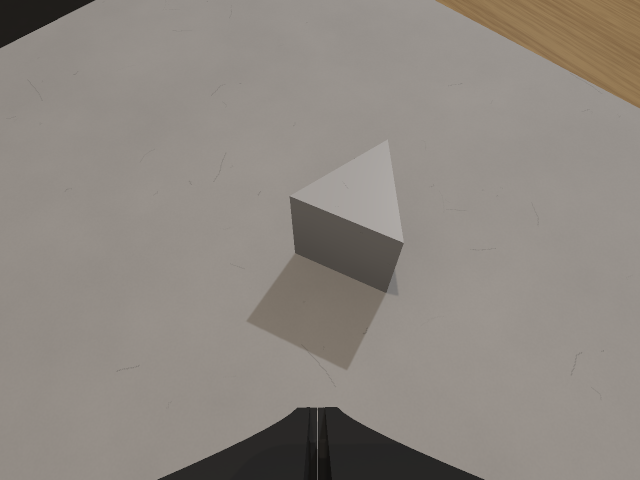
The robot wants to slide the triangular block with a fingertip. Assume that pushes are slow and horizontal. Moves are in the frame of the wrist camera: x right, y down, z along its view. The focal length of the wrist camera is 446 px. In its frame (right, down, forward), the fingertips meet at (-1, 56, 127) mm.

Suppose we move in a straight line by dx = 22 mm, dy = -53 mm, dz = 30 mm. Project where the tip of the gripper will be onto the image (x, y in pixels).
(380, 246)

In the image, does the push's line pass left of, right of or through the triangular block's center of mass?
Right of it

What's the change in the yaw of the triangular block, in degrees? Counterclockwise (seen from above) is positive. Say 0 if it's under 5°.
35
